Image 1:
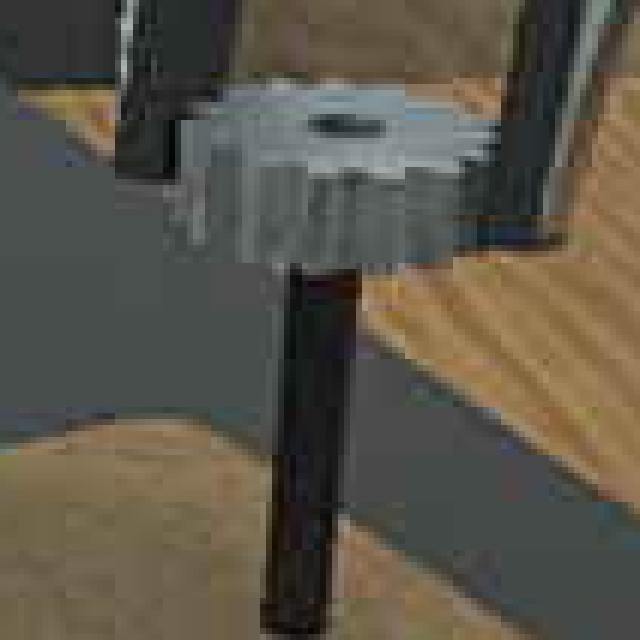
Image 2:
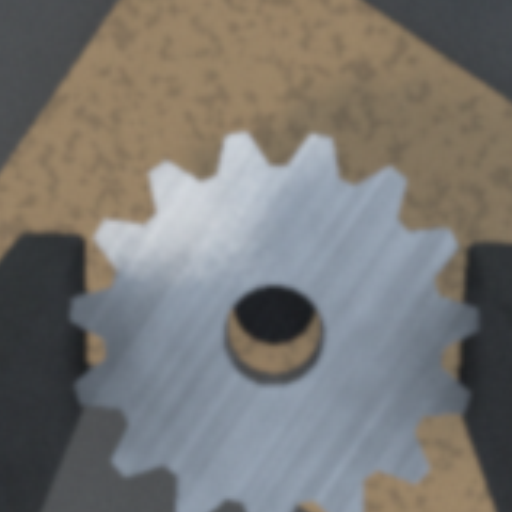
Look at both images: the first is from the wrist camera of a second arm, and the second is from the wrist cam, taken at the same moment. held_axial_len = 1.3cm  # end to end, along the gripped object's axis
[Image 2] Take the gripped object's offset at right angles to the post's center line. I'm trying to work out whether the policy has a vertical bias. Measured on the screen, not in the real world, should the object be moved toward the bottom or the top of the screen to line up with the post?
Top
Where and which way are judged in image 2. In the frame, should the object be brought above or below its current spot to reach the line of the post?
Above
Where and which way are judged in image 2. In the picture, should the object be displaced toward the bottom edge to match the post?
No
